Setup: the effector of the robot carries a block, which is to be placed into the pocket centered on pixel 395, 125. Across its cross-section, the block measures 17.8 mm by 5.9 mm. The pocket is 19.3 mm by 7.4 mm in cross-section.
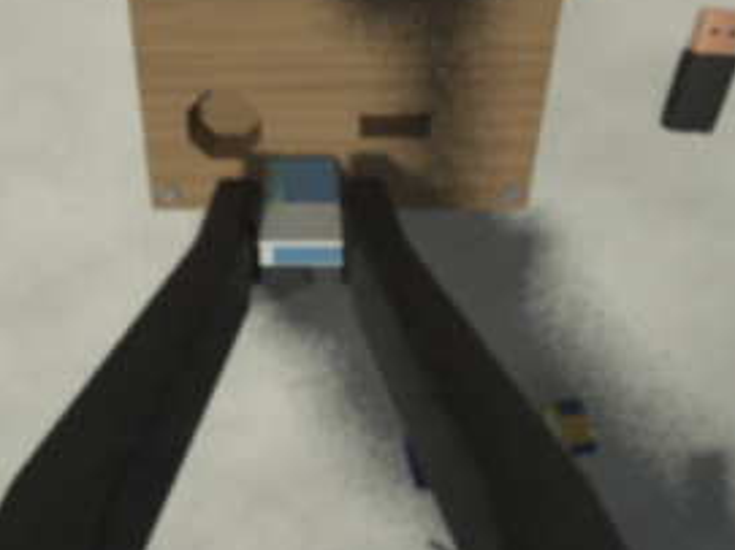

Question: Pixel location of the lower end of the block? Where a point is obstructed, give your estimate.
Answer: [301, 167]
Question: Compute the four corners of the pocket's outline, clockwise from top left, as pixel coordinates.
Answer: [359, 112], [432, 112], [430, 138], [358, 138]
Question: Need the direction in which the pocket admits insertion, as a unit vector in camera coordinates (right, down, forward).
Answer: [0.00, -0.49, 0.87]
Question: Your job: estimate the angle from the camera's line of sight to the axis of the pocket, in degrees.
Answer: 23 degrees
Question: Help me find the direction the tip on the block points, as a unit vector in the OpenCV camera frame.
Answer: [0.00, -0.49, 0.87]
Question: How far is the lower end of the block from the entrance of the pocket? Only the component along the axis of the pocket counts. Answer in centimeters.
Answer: 0.44 cm
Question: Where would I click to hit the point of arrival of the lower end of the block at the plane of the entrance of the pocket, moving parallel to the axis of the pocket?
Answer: [301, 160]
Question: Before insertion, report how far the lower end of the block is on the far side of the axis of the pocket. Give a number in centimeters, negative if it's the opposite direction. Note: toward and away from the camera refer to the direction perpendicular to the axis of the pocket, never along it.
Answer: 0.61
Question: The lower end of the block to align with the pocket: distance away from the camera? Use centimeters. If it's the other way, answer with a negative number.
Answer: -0.61
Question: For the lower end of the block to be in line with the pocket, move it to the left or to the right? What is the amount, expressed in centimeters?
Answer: Right, 2.65 cm
